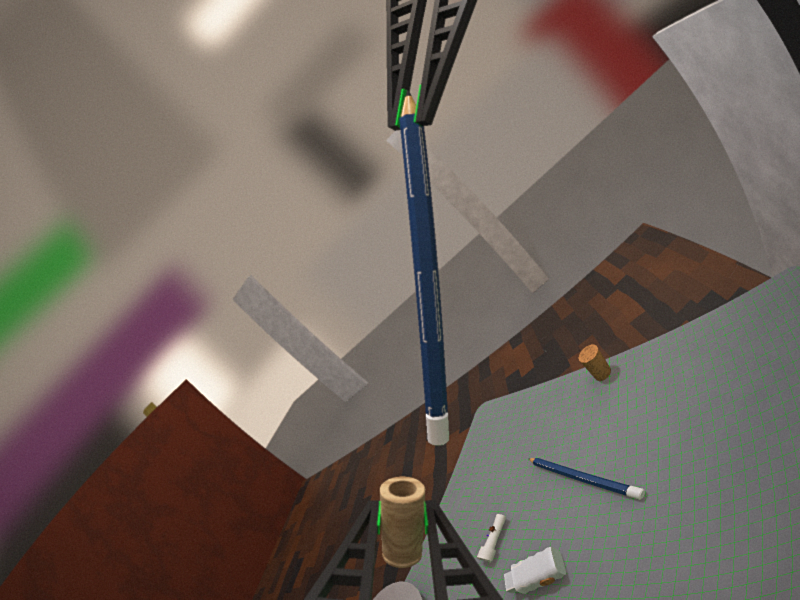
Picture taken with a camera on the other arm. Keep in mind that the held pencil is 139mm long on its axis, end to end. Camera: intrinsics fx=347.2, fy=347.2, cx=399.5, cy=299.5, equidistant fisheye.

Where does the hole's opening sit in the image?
x=402, y=488
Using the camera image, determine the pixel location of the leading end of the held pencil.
x=438, y=441
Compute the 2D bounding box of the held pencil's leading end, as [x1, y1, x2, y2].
[430, 437, 446, 445]
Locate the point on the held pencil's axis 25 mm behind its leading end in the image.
x=435, y=387
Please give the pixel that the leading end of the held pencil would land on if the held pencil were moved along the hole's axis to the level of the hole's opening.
x=438, y=443
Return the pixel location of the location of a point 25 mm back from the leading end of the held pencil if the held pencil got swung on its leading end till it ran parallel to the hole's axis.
x=440, y=386
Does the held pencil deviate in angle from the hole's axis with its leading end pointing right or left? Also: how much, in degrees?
5° right
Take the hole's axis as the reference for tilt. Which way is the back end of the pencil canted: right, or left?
It's canted left.
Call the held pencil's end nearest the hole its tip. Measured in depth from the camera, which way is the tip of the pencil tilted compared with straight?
Away from the camera
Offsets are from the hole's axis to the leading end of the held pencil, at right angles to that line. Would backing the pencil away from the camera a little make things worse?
Yes
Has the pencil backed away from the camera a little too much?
Yes
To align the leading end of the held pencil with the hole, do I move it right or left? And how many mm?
13 mm left
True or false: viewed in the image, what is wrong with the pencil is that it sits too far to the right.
True
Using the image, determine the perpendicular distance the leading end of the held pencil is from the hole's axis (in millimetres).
34
